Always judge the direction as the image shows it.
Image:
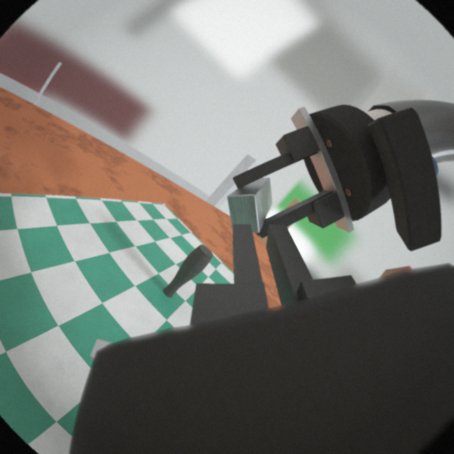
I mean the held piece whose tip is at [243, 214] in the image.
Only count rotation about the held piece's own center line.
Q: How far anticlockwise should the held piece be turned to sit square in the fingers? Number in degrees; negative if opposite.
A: 20
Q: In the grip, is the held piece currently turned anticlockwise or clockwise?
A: clockwise
